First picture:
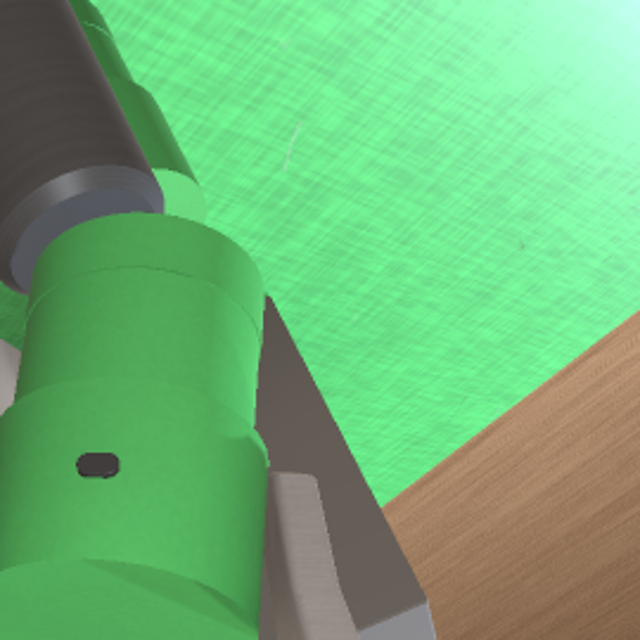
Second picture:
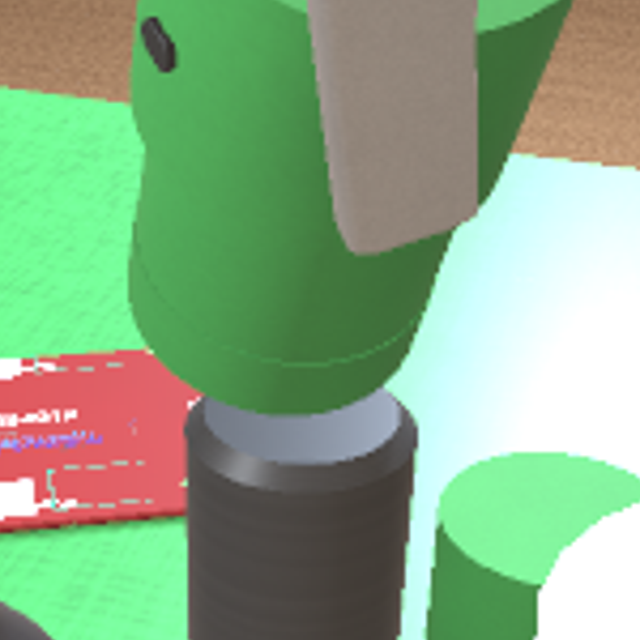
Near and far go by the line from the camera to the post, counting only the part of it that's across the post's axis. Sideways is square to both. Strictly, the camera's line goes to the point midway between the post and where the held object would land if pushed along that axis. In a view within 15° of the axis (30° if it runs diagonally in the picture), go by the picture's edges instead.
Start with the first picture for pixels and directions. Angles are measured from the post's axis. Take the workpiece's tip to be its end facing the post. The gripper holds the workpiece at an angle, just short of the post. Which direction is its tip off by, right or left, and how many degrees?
Right, 24 degrees

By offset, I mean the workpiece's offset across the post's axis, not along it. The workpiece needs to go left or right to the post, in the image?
Left
